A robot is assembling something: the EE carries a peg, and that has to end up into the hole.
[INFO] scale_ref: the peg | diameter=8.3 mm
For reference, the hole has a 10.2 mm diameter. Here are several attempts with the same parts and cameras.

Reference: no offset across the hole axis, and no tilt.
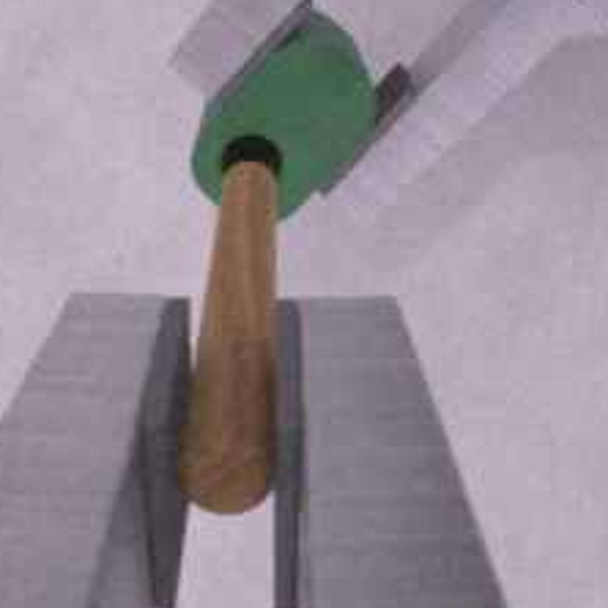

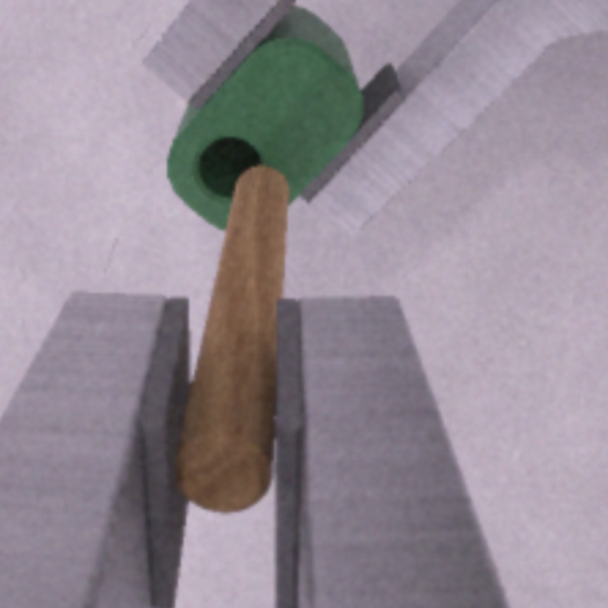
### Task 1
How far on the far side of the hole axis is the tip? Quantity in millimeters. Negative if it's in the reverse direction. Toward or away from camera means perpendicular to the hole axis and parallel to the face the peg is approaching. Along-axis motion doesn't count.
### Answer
1.9
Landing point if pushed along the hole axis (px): [262, 185]

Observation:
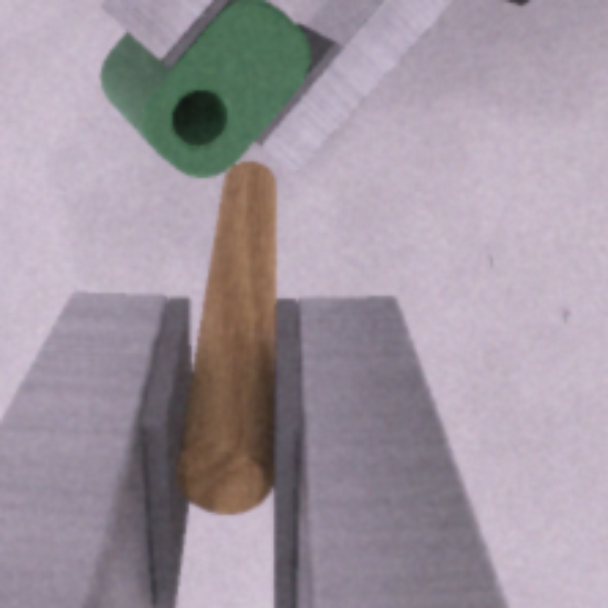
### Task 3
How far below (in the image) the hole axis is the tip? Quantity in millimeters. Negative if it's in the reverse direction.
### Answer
4.6
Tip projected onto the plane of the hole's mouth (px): [204, 144]

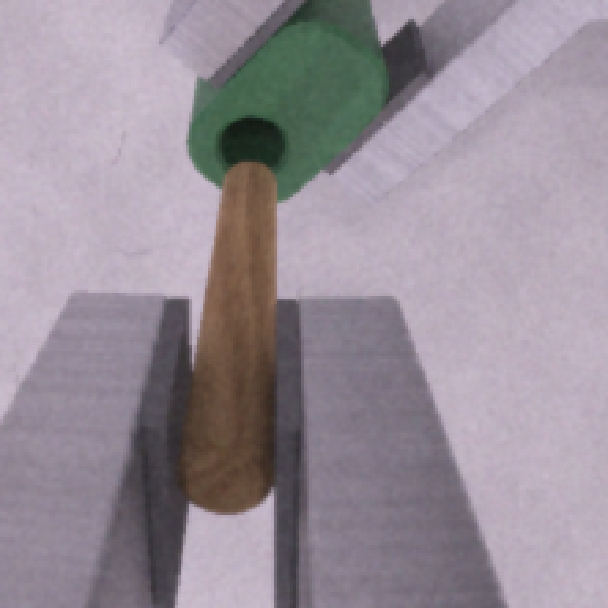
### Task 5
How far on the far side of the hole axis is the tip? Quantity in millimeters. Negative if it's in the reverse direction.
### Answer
5.4
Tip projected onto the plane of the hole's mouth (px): [250, 178]

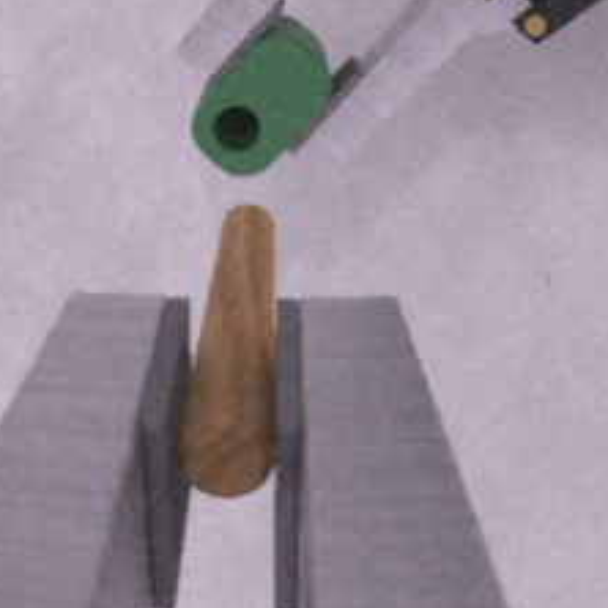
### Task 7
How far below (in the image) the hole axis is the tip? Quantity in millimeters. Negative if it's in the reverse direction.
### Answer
0.1
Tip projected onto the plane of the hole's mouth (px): [256, 129]
